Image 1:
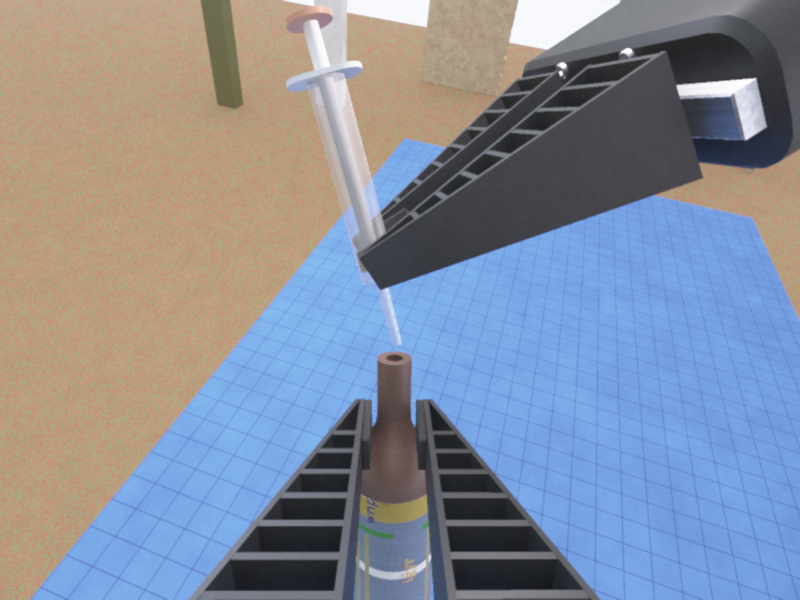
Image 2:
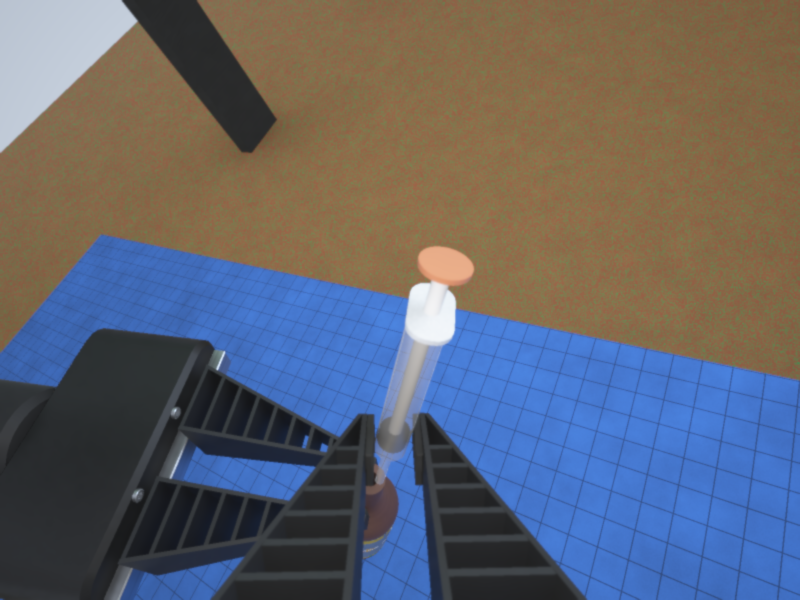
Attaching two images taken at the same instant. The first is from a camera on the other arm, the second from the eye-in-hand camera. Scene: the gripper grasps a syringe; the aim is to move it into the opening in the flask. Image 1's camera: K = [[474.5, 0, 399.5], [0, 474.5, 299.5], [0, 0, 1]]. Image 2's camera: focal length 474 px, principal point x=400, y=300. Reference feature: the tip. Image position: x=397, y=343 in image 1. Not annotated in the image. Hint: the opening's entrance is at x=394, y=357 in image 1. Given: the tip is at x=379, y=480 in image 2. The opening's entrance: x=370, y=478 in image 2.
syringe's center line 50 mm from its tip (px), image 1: x=355, y=191
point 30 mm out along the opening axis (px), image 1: x=395, y=265
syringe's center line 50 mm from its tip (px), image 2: x=406, y=393
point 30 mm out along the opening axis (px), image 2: x=375, y=453
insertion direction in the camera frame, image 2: [-0.10, 0.58, 0.81]
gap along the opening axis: 3.5 mm
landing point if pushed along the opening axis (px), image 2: x=378, y=482
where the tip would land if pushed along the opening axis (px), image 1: x=397, y=354
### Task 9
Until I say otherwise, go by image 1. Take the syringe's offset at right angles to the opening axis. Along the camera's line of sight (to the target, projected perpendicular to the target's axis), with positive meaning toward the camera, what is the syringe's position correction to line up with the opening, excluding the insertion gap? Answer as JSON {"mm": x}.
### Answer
{"mm": 3.3}
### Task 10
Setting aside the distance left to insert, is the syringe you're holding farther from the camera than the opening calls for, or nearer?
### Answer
Farther
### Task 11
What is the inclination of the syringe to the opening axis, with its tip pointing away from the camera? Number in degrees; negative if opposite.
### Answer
-3
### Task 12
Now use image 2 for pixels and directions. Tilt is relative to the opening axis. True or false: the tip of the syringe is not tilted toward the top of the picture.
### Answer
True
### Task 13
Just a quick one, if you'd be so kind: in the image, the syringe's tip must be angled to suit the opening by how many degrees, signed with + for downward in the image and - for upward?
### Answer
-15°
